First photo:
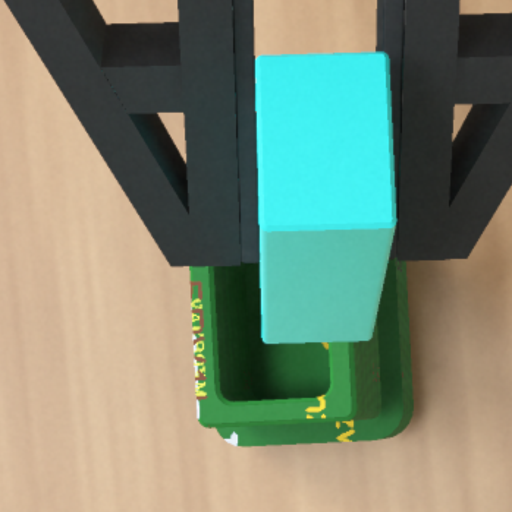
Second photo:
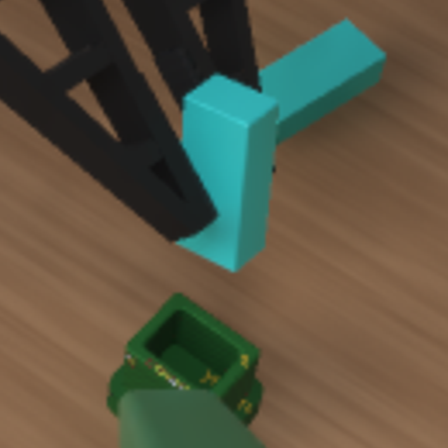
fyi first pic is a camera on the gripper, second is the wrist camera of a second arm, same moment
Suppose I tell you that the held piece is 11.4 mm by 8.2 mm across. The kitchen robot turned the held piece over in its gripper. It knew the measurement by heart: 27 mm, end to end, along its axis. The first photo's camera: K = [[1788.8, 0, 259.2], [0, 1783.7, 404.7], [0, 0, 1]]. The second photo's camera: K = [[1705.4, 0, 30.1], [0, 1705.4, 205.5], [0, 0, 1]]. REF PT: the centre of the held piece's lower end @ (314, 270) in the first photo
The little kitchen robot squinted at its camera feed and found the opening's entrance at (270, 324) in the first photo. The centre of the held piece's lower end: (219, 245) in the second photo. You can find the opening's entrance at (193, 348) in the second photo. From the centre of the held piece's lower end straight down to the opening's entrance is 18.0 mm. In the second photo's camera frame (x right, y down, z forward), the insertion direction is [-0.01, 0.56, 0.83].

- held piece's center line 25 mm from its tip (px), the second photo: (231, 110)
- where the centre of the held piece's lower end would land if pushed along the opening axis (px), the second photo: (208, 306)

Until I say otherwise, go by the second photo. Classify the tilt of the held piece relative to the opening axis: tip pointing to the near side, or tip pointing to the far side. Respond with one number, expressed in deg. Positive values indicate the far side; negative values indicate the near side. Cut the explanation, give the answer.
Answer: -18

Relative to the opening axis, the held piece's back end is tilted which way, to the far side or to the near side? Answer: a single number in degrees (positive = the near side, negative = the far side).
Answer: -18
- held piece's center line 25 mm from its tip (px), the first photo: (324, 151)
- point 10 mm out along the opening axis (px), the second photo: (199, 316)
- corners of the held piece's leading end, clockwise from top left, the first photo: (258, 200), (366, 197), (372, 341), (262, 344)

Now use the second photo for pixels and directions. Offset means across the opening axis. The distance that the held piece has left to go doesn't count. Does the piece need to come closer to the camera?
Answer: Yes.
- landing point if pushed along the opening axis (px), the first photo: (357, 284)
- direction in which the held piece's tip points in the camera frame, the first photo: [0.01, 0.22, 0.98]
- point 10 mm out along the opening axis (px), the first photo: (242, 320)

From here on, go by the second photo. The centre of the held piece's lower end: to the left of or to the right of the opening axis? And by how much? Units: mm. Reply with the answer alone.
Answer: right, 1 mm

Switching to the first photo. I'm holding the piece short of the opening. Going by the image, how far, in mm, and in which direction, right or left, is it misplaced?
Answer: 8 mm, right

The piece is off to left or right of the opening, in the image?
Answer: Right
